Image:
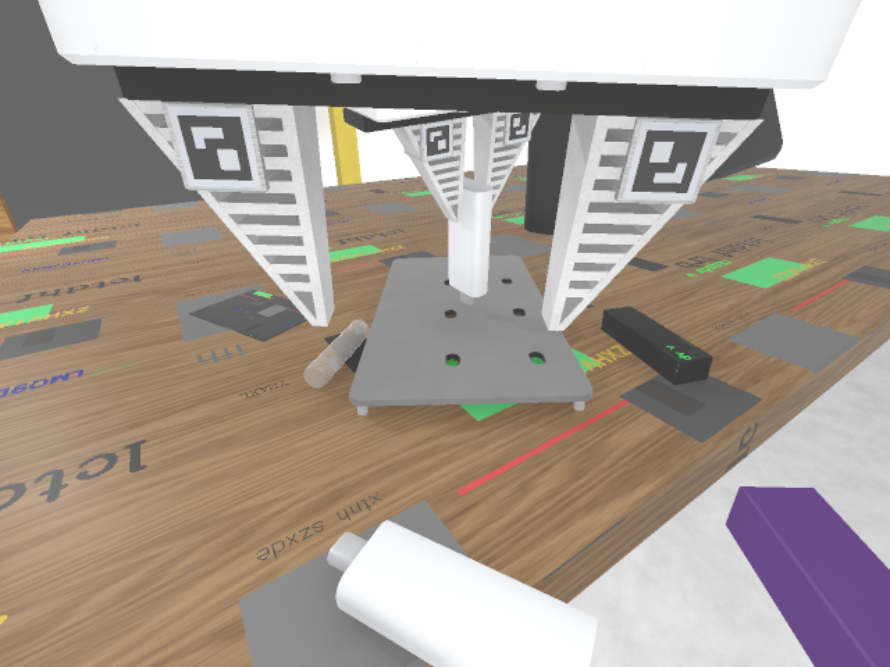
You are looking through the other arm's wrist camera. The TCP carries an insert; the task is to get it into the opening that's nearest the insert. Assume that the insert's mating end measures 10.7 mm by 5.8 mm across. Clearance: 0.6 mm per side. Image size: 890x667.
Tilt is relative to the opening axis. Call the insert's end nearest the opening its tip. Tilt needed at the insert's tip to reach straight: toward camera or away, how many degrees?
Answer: Toward, 11°
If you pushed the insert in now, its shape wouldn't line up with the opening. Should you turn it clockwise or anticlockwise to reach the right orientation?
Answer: Turn it clockwise.
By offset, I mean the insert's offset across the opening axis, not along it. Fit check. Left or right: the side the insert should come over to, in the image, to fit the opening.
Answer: Left
